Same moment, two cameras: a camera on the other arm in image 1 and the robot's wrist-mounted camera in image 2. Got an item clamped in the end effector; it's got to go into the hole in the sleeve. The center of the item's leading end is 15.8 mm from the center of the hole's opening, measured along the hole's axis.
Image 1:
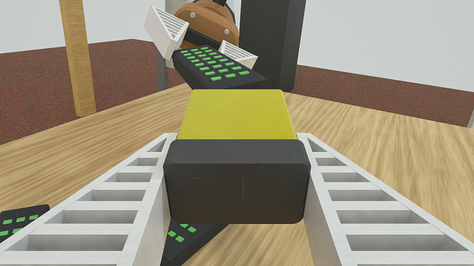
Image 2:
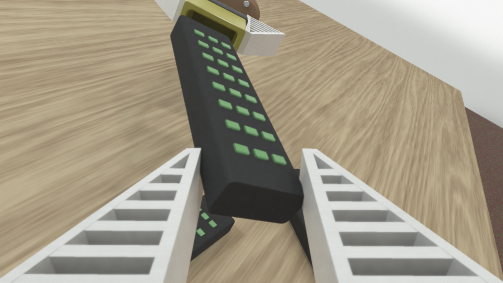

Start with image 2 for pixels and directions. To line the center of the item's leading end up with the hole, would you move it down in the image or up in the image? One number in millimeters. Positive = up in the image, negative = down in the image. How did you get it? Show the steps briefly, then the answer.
Tip at x=200, y=37, hole at x=209, y=33
Gap along the axis ≈ 15.8 mm
Pushed straight in, it lands at x=203, y=32
Its miss has a component of 0.9 px up in the image
Scale that way ≈ 1.74 px/mm
Offset = 0.9 / 1.74 = 0.5 mm
=> -0.5

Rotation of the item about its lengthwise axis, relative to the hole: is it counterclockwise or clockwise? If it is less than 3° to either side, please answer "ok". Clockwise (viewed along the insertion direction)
Clockwise

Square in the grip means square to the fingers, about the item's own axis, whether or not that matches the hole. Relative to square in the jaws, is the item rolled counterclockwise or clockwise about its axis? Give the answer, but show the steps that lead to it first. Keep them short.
Across its tip, its midline runs from x=194, y=49 to x=206, y=26
Square in the fingers, that would run from x=201, y=50 to x=199, y=25
So it's rolled about 33° clockwise
=> Clockwise

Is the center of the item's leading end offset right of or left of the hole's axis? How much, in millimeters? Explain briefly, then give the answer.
Tip at x=200, y=37, hole at x=209, y=33
Gap along the axis ≈ 15.8 mm
Pushed straight in, it lands at x=203, y=32
Its miss has a component of 5.2 px left
Scale that way ≈ 1.68 px/mm
Offset = 5.2 / 1.68 = 3.1 mm
=> Left, 3.1 mm

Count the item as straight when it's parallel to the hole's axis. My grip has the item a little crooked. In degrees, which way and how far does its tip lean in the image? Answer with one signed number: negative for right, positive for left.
15°

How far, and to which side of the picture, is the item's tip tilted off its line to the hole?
15° to the left

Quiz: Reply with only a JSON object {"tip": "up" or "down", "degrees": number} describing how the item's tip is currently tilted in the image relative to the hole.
{"tip": "up", "degrees": 15}

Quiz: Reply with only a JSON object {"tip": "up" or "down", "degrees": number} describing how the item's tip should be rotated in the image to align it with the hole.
{"tip": "down", "degrees": 15}
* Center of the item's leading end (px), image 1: x=243, y=99
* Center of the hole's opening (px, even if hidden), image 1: x=236, y=112
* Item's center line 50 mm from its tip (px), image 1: x=214, y=75
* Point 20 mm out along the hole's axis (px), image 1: x=236, y=93
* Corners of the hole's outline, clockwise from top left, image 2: x=188, y=8, x=238, y=33, x=228, y=56, x=179, y=33
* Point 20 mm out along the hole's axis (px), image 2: x=205, y=40
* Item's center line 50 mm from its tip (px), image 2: x=218, y=87
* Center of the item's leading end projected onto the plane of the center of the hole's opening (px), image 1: x=243, y=114
